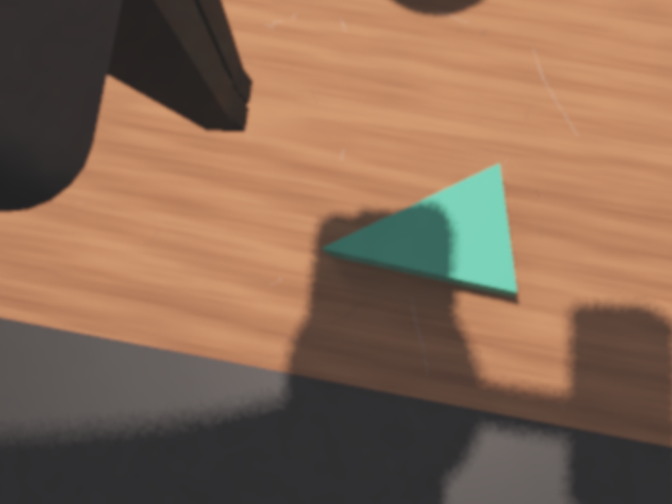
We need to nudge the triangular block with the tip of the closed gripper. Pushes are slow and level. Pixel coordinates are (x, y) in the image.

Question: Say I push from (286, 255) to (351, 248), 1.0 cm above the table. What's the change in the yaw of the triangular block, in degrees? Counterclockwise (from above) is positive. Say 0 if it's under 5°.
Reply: 0
